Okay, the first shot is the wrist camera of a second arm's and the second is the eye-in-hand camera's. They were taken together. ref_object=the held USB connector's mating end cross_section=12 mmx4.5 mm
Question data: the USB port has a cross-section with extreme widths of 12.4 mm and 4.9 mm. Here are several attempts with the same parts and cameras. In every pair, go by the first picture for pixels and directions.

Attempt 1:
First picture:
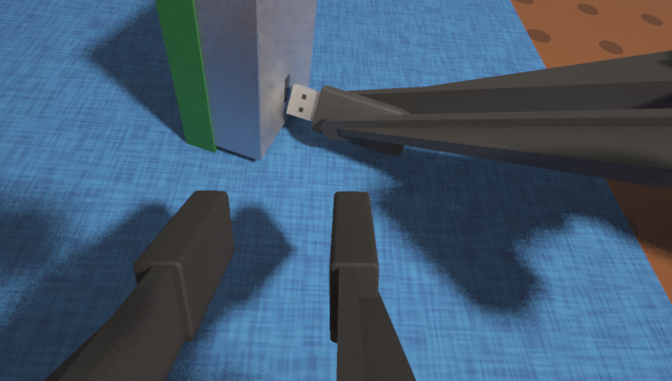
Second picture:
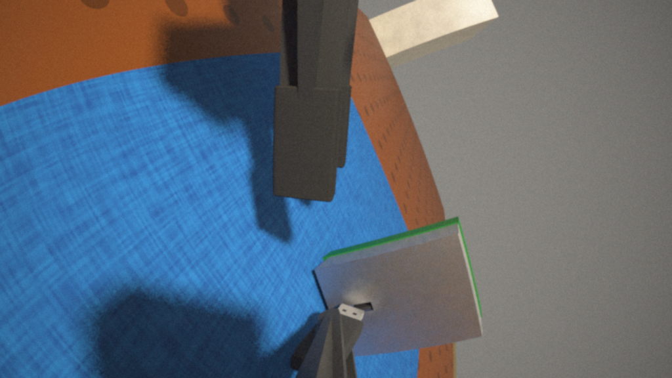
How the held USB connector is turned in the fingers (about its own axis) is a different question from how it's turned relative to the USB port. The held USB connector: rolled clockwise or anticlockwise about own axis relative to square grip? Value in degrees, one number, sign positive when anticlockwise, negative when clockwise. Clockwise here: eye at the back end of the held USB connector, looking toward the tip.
-29.4
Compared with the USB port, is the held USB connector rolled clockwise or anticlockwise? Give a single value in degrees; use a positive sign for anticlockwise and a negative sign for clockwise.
-30.3
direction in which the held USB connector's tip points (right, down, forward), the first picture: [-0.94, -0.32, 0.10]

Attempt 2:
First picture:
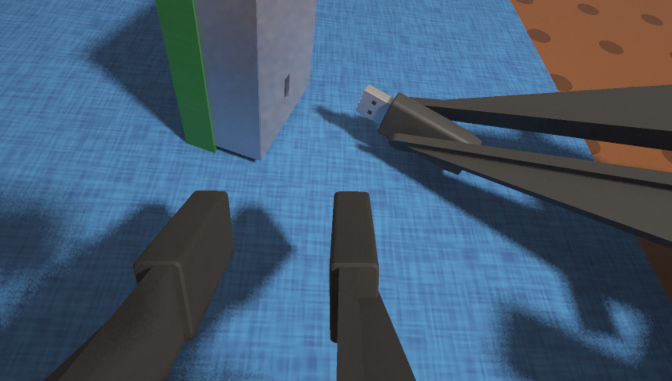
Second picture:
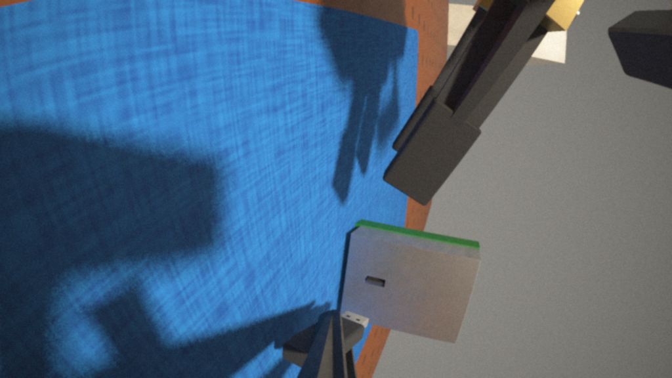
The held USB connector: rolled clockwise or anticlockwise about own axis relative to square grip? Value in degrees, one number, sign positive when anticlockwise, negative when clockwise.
-25.7
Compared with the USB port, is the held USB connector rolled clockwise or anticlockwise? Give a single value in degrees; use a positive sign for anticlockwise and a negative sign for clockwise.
-0.2
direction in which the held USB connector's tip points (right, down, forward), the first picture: [-0.86, -0.50, 0.07]

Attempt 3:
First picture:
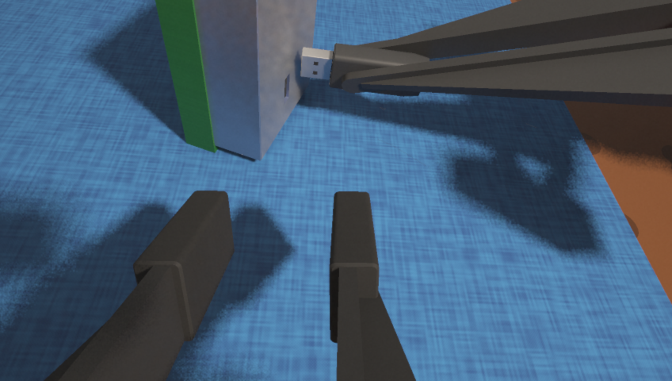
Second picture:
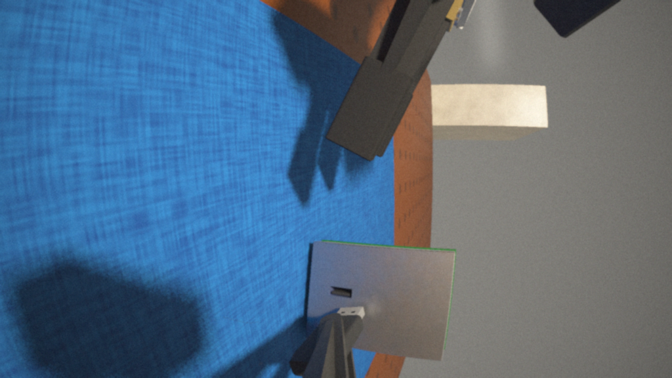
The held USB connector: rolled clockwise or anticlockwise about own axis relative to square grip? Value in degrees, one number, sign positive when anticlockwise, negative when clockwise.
-5.3
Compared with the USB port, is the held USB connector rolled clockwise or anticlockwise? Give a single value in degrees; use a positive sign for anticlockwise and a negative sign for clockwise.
12.6
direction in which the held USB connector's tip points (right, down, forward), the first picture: [-0.99, -0.10, -0.07]

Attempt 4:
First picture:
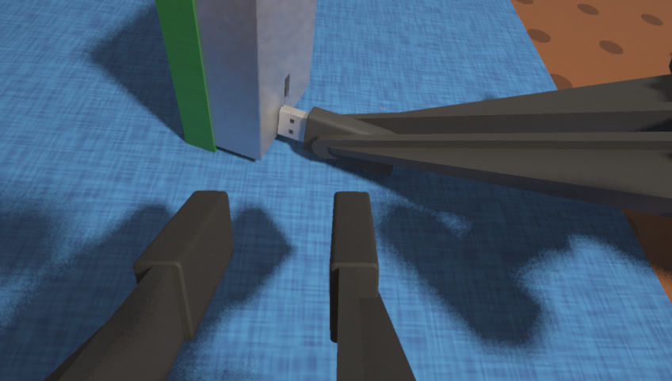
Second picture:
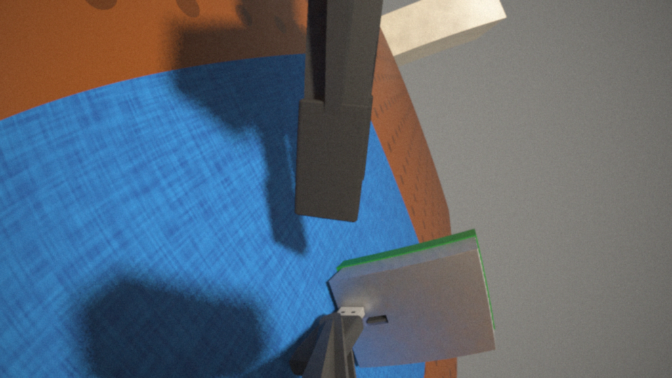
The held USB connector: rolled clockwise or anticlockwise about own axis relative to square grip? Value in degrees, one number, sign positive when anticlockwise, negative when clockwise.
-7.4
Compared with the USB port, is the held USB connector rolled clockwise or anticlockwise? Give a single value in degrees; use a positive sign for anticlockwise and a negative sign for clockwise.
-7.4
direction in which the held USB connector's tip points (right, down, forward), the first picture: [-0.94, -0.32, 0.10]
